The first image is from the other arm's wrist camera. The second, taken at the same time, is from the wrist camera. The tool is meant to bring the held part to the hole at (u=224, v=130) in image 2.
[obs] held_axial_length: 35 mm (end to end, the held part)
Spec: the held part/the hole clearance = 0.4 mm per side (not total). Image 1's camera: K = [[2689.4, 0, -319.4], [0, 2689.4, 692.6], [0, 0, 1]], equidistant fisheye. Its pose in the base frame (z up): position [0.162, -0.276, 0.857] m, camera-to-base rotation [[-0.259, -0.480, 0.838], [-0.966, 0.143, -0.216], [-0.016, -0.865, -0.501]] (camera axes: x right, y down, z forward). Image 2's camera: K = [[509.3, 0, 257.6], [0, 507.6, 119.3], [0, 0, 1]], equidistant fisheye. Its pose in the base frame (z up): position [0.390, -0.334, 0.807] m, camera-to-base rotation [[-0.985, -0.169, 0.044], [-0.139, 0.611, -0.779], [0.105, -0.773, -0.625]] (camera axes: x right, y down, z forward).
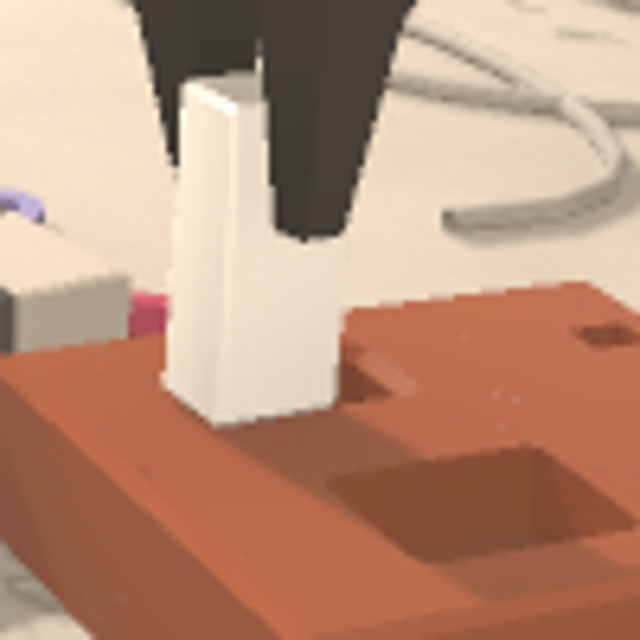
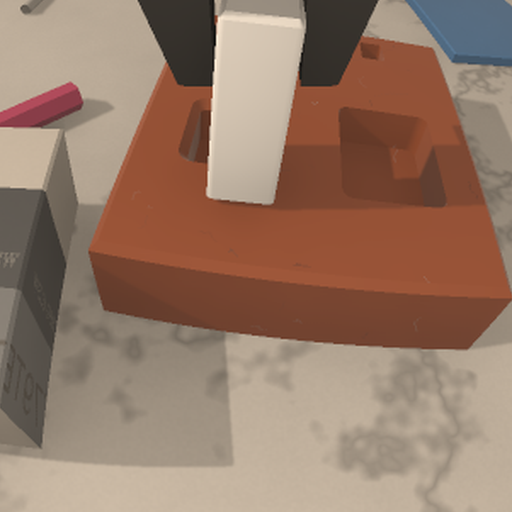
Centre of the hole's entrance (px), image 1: (317, 375)
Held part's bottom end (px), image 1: (248, 400)
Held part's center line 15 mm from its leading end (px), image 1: (258, 268)
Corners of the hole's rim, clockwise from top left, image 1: (228, 363), (352, 346), (408, 387), (281, 406)
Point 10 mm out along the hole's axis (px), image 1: (325, 290)
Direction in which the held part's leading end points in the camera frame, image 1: [0.02, 0.87, 0.50]
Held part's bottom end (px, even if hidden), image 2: (242, 173)
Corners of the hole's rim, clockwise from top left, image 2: (201, 102), (258, 110), (251, 163), (186, 153)
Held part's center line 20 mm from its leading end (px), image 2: (253, 80)
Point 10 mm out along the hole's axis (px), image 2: (228, 89)
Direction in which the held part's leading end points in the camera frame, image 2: [-0.10, 0.77, 0.63]
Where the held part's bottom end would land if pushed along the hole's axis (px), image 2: (242, 175)
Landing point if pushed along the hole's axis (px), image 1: (248, 405)

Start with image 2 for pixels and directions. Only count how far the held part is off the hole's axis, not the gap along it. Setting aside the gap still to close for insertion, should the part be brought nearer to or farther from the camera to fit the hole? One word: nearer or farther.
farther

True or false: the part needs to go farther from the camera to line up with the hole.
True

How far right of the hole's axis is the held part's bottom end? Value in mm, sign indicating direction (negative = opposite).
+4.0

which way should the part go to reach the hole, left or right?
left

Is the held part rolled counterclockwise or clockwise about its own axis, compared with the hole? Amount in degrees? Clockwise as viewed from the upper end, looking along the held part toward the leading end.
3 degrees counterclockwise

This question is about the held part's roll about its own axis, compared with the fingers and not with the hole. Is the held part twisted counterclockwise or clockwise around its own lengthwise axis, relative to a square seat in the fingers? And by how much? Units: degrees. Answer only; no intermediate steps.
2 degrees clockwise

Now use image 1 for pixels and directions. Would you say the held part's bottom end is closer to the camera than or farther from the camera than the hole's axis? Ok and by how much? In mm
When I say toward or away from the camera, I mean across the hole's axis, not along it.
10.0 mm closer

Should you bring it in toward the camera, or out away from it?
Out away from it
